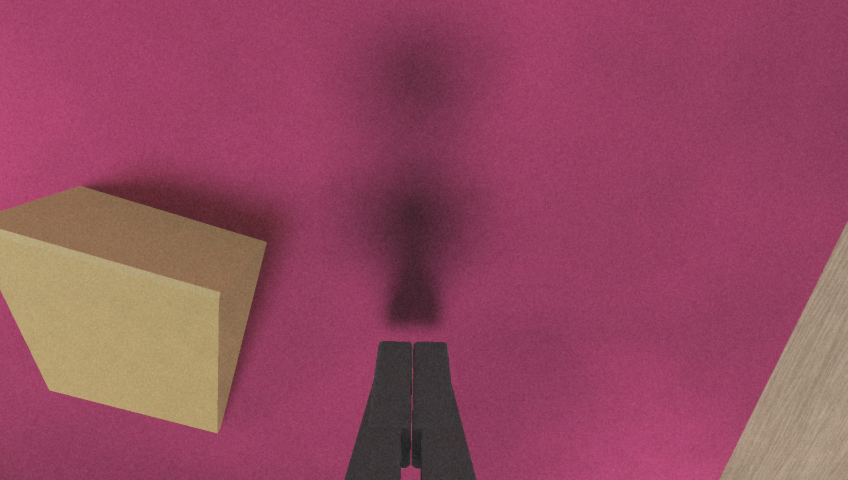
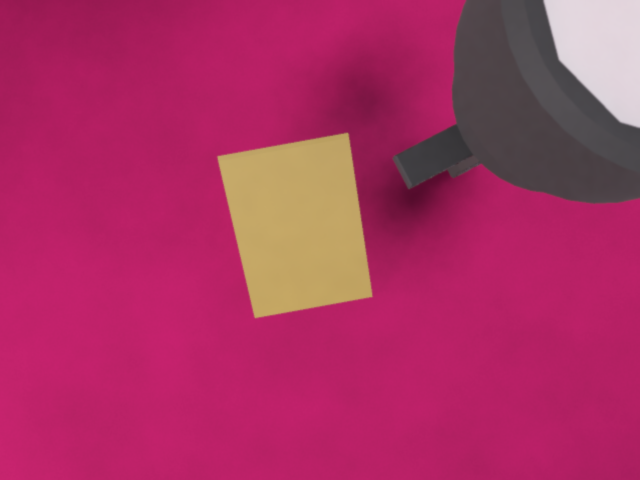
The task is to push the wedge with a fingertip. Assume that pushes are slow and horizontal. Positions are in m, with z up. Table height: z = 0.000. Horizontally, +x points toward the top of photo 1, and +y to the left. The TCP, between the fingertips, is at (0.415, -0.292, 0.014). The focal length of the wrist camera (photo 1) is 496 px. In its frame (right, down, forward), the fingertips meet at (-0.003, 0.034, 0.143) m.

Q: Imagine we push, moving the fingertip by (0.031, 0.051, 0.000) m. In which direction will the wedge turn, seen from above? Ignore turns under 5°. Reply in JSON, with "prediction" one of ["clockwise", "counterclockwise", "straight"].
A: {"prediction": "counterclockwise"}
